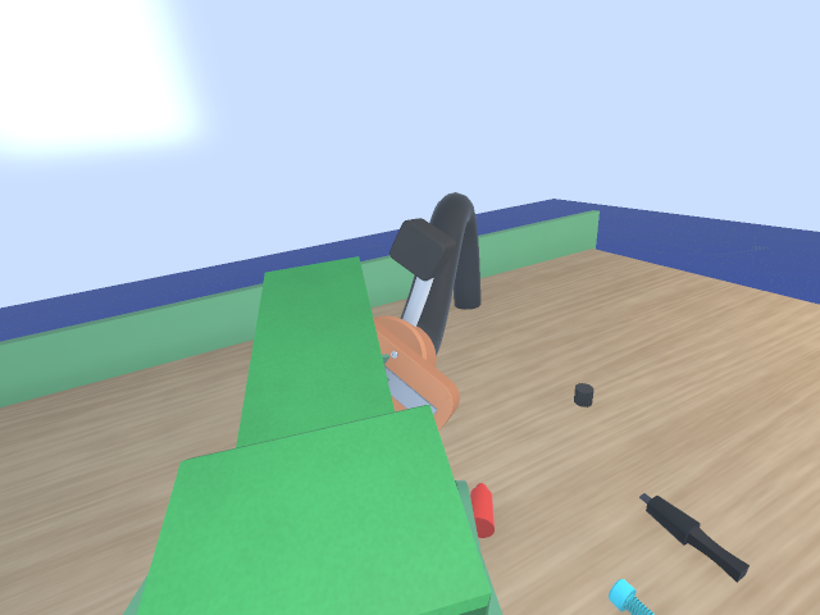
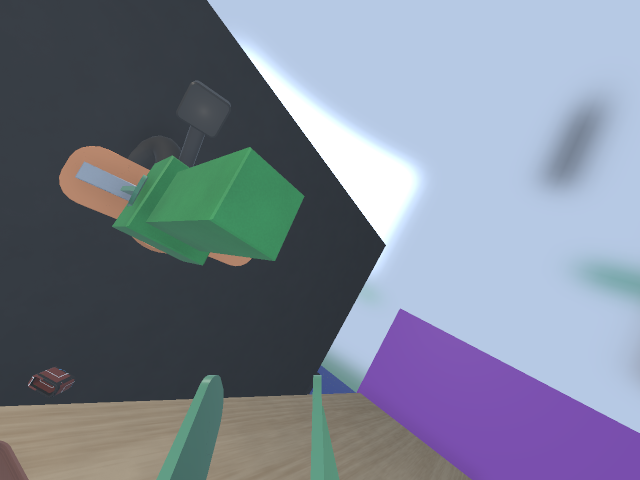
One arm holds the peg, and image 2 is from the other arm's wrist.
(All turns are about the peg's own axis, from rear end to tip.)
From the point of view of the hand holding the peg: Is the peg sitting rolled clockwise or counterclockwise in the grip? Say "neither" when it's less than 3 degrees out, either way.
Counterclockwise

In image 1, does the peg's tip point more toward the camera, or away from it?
Away
